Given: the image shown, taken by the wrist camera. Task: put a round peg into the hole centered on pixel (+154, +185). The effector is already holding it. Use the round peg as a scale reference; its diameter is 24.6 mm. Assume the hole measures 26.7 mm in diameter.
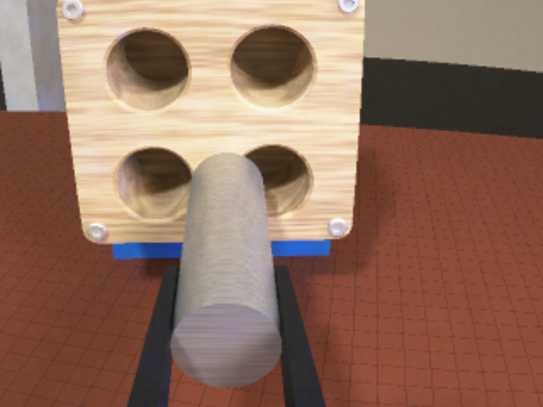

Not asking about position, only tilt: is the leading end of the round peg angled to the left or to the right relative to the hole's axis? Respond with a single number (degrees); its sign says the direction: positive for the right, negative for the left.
0
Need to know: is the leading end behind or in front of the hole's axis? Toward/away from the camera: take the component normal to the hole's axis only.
in front
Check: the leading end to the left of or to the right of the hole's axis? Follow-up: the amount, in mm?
25 mm right
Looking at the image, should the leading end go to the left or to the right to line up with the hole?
left
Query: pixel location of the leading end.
(227,186)
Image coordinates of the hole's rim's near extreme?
(158,150)
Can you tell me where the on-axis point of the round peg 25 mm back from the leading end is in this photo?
(226,220)
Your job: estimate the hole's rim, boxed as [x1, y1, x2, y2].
[116, 149, 193, 220]
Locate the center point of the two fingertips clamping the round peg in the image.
(226,276)
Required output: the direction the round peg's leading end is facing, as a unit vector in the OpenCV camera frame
[0.00, -0.45, 0.90]
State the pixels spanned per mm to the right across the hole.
2.9
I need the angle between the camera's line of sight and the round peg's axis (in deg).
25
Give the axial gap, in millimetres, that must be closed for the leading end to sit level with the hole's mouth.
0 mm
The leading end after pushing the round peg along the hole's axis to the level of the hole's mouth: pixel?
(227,185)
